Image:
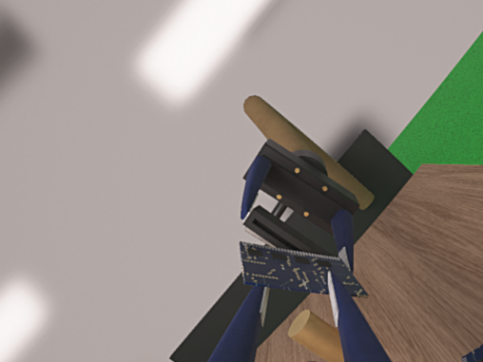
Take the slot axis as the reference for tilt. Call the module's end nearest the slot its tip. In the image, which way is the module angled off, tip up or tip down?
Tip up
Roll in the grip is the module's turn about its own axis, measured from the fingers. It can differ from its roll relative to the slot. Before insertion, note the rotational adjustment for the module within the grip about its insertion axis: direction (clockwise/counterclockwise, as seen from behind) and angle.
Counterclockwise, 17°
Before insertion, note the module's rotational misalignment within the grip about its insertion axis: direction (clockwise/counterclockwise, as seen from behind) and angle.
Clockwise, 17°
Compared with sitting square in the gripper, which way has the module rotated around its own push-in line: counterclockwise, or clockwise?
It has rotated clockwise, by 17 degrees.
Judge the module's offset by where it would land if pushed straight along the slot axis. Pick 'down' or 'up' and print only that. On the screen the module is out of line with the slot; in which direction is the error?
up
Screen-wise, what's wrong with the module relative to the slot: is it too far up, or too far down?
It's too far up on the screen.
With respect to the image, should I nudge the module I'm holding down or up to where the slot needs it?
down
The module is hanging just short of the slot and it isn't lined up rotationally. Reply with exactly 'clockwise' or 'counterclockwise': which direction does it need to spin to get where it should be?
clockwise
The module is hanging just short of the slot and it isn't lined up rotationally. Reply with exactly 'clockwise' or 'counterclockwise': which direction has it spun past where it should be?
counterclockwise
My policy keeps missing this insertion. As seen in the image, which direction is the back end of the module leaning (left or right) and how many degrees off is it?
Right, 13 degrees
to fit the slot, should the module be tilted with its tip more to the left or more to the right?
right
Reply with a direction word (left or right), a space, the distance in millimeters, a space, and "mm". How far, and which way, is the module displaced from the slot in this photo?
left 2.9 mm
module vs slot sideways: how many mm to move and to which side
2.9 mm, right
